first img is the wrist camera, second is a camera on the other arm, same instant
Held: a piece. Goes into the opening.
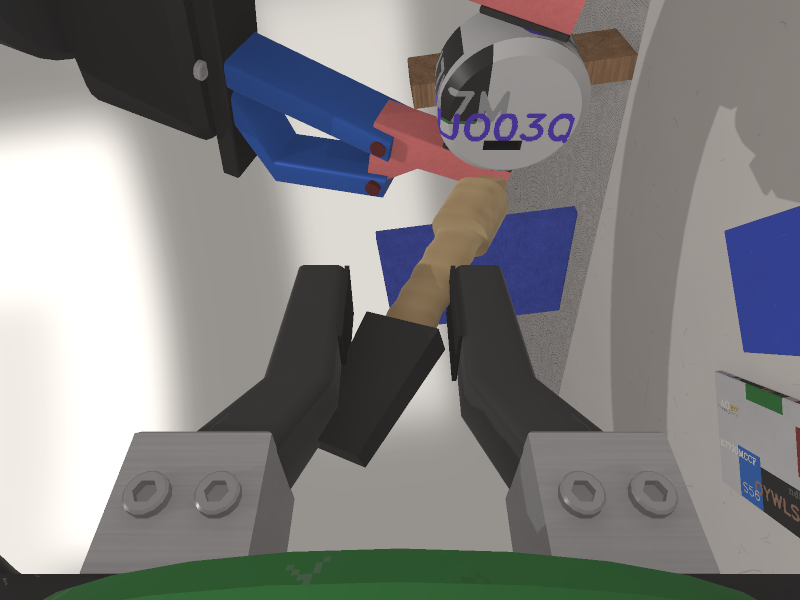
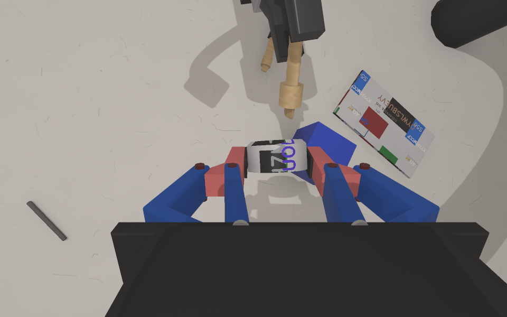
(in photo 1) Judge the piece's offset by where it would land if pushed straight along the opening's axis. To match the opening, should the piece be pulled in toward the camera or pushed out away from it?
Pushed out

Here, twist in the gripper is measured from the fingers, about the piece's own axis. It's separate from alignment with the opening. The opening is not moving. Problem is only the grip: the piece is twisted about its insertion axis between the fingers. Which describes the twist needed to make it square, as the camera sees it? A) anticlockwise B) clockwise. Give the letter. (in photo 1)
B

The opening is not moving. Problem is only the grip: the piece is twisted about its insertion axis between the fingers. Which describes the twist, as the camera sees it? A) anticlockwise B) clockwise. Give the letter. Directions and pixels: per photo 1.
A

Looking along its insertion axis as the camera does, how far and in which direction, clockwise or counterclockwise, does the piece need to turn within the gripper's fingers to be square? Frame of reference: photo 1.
It needs to turn 16.5° clockwise in the fingers.

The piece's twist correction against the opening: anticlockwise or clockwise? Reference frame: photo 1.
The twist correction is clockwise.

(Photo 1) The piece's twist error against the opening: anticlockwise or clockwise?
The twist error is anticlockwise.

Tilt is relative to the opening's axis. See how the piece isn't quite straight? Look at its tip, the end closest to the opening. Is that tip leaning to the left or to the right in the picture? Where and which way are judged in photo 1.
Right

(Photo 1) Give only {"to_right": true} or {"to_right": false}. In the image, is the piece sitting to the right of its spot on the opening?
{"to_right": false}

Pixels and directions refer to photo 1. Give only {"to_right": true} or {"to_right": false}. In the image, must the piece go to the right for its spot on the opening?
{"to_right": true}
